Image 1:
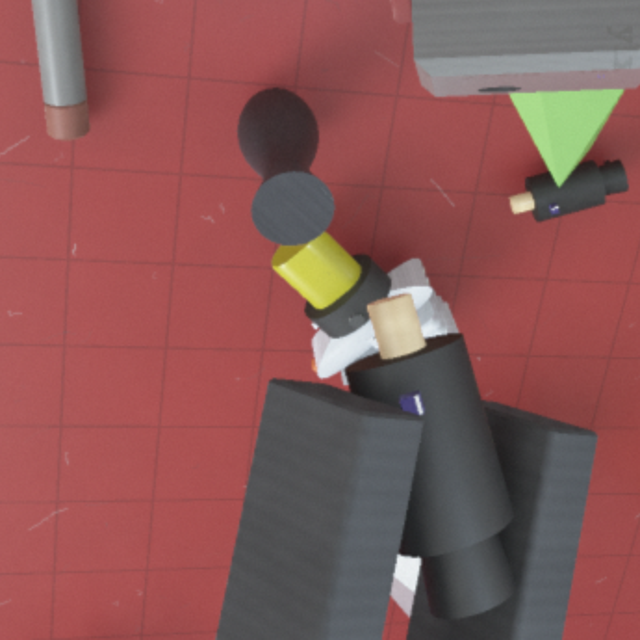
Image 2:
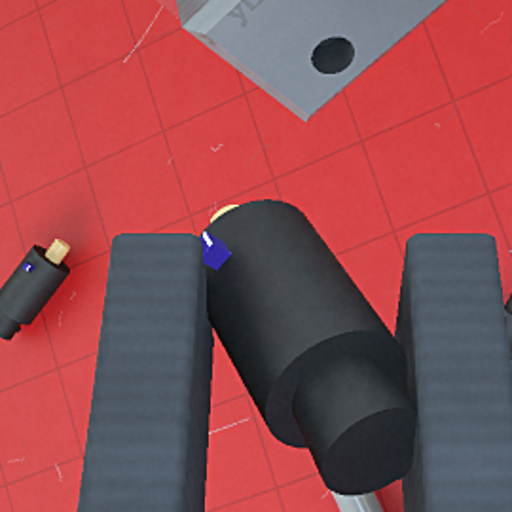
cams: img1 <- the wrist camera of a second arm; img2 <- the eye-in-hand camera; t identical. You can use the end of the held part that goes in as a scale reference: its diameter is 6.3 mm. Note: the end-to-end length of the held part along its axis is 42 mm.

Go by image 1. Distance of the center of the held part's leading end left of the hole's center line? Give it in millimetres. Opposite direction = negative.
16.8
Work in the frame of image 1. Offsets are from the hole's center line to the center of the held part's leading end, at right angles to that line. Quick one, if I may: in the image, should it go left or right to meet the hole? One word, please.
right
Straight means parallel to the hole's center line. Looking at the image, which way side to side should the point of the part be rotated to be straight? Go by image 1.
Right
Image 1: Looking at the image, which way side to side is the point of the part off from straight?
Left
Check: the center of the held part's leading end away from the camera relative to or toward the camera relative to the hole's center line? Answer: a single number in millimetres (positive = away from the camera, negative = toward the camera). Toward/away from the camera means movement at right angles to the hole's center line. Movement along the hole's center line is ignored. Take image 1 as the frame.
-11.2
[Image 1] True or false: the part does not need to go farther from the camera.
False
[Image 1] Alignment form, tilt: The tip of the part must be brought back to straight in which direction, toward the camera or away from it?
The tip must be brought back 3° away from the camera.
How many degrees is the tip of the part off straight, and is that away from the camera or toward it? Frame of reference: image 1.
3°, toward the camera
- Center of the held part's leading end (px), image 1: (388, 299)
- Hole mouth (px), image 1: (499, 89)
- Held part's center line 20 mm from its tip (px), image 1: (429, 441)
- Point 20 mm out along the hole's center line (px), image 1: (505, 226)
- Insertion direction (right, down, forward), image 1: [-0.04, -1.00, 0.05]
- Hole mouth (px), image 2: (333, 55)
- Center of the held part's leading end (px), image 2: (230, 224)
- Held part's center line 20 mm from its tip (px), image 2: (291, 319)
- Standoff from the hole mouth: 29.2 mm
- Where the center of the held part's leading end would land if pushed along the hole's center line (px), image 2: (198, 87)
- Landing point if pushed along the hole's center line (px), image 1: (380, 84)
